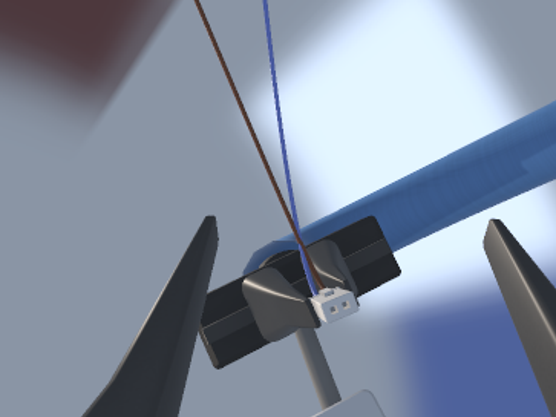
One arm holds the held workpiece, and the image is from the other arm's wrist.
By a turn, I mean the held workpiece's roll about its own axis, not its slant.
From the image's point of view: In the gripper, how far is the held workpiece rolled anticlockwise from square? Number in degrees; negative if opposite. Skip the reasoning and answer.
-5
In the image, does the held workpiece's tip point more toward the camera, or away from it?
Toward
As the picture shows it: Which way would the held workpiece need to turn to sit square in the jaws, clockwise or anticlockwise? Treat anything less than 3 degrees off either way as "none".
Anticlockwise
